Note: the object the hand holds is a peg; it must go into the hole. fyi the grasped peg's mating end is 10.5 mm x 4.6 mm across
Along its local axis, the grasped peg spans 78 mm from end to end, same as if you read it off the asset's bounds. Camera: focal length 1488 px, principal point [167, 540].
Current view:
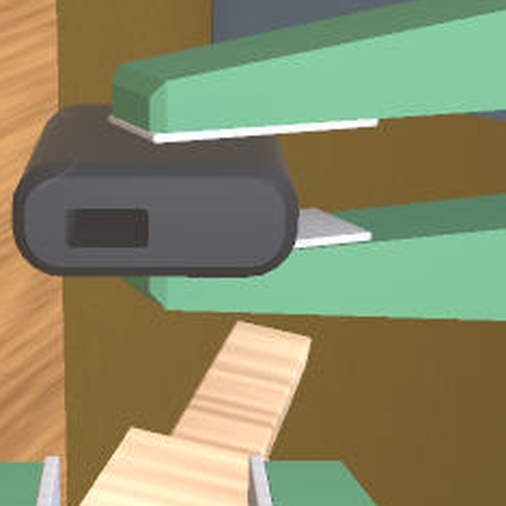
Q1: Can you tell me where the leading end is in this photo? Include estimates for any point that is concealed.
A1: [270, 344]
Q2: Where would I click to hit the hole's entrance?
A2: [107, 228]
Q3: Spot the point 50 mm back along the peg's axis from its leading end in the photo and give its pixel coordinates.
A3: [198, 490]
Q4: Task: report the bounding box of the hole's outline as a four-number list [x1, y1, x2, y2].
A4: [65, 209, 149, 248]
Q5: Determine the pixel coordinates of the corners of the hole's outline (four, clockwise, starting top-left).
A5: [65, 209], [148, 209], [149, 248], [66, 248]
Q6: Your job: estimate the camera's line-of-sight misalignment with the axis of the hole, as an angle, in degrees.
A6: 14°
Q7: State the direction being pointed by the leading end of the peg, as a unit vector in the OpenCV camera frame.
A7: [0.21, -0.42, 0.88]
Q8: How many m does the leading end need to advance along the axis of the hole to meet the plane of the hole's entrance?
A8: Unclear from nearly end-on: probably 0.0000 to 0.0090 m. A side view would help.
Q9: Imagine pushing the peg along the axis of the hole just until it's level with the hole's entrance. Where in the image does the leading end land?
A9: [269, 338]
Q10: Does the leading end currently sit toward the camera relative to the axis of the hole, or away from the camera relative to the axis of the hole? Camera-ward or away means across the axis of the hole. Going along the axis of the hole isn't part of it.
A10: Away
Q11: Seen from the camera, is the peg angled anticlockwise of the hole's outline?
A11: No
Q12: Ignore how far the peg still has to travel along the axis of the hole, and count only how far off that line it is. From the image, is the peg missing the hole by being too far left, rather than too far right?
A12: No
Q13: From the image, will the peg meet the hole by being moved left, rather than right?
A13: Yes
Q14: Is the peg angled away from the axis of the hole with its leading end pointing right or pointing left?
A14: Right
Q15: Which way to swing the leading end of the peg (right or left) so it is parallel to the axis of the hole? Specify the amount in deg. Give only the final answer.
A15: Left, 12°
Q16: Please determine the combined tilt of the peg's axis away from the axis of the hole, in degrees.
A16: 12°
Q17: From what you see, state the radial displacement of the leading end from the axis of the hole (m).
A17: 0.0265 m
